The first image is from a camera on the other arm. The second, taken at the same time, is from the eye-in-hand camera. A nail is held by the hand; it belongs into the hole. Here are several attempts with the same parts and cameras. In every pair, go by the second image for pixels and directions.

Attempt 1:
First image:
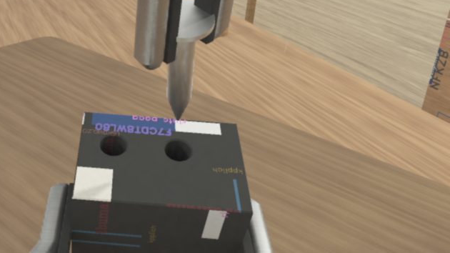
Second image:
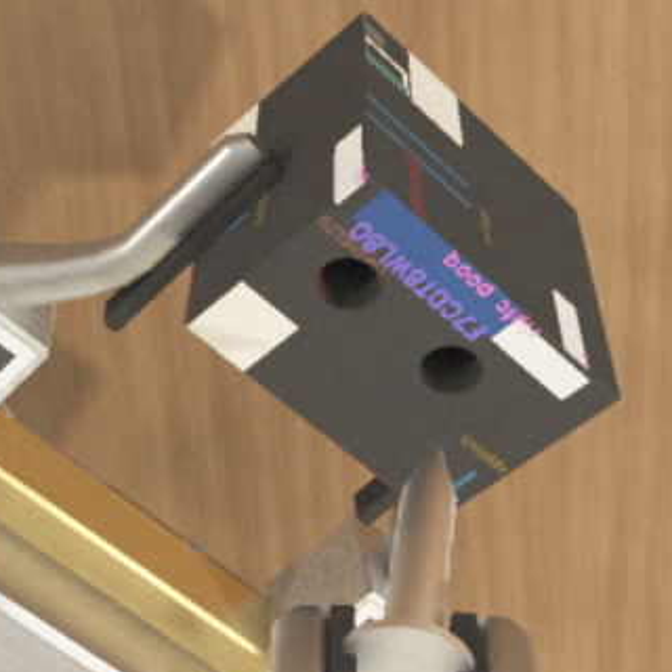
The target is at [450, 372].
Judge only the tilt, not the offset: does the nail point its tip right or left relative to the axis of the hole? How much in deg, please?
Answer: Right, 8 degrees
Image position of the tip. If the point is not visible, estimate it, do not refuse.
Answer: [435, 443]
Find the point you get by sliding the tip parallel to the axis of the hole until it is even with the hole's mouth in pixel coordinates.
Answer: [430, 369]
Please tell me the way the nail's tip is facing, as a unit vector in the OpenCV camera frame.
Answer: [0.18, -0.52, 0.84]
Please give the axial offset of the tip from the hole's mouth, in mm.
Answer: 11.2 mm

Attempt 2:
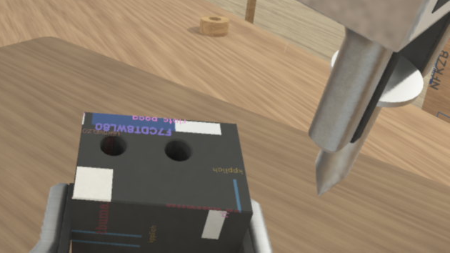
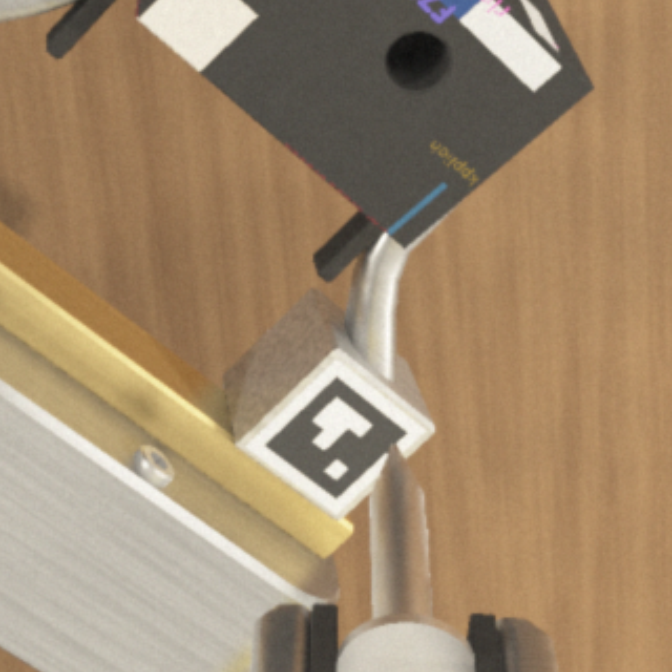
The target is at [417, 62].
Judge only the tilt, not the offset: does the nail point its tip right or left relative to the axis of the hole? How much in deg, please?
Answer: Right, 4 degrees
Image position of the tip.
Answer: [394, 447]
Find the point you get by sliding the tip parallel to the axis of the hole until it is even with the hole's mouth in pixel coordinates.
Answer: [374, 331]
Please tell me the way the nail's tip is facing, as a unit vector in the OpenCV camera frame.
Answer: [0.04, -0.49, 0.87]
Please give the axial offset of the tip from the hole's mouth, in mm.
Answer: 19.7 mm

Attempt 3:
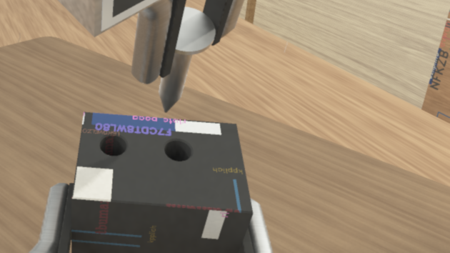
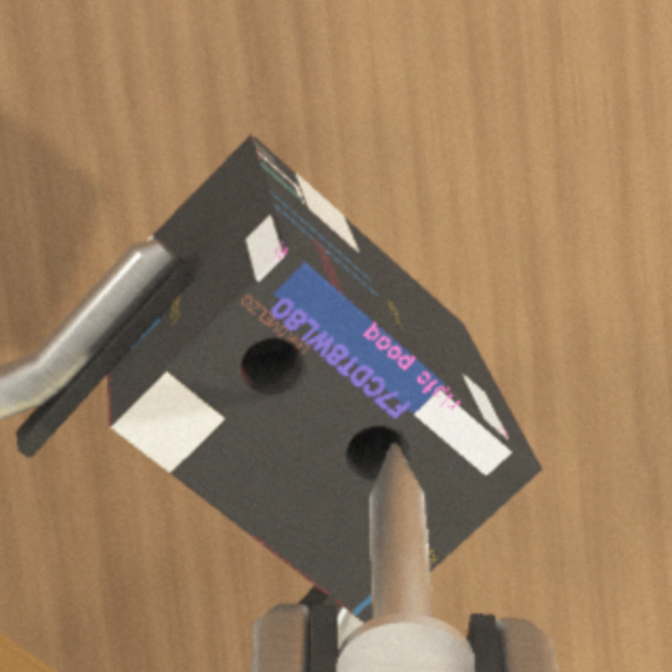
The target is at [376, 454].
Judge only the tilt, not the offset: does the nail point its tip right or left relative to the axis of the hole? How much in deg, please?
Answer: Right, 11 degrees
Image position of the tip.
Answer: [394, 447]
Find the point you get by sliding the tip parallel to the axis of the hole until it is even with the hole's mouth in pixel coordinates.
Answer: [379, 407]
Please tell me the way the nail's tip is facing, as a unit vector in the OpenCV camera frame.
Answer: [0.04, -0.49, 0.87]
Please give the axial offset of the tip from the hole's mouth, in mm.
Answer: 8.1 mm

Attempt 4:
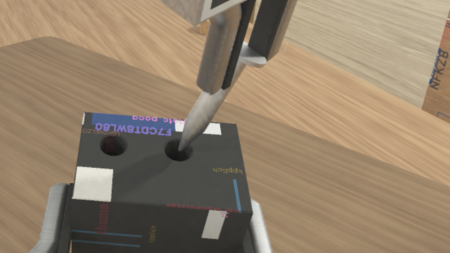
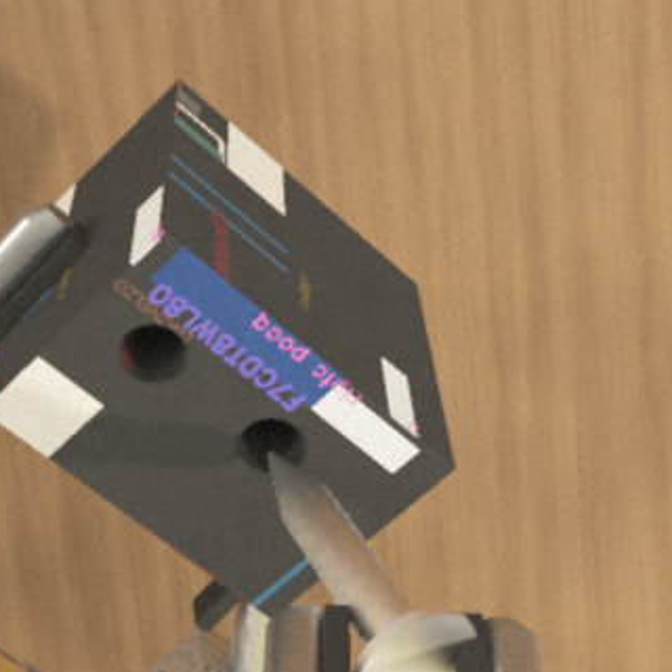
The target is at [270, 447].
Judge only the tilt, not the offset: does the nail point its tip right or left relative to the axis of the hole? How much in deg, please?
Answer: Left, 24 degrees
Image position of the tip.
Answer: [270, 453]
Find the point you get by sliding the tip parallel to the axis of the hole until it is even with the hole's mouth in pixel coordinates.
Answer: [270, 452]
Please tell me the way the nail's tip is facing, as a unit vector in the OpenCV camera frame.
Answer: [-0.42, -0.47, 0.77]
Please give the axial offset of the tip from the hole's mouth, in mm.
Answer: 0.3 mm

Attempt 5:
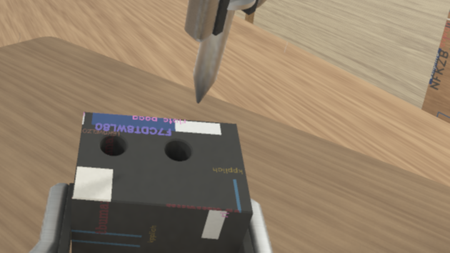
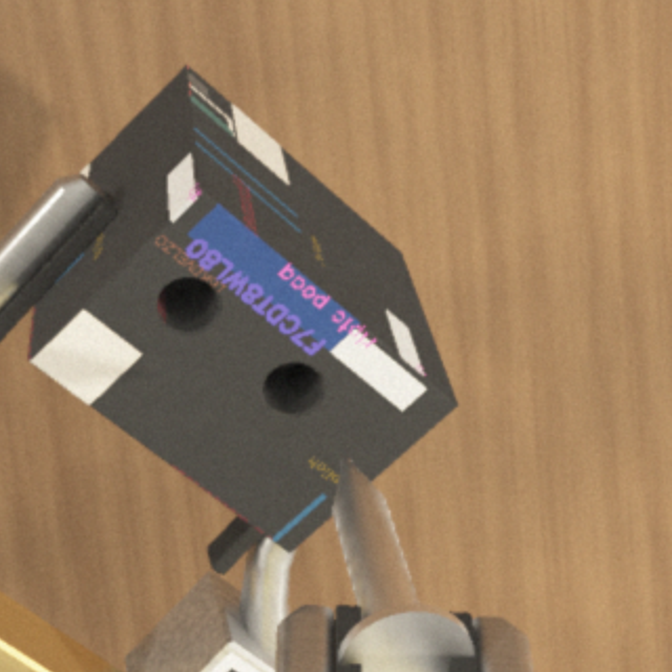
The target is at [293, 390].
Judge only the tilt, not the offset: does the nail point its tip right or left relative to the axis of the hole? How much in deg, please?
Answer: Left, 2 degrees
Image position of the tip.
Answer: [345, 460]
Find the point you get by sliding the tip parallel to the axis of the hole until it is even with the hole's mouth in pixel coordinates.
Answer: [328, 389]
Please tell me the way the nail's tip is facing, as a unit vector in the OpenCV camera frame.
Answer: [-0.13, -0.42, 0.90]
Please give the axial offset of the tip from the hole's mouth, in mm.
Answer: 13.1 mm
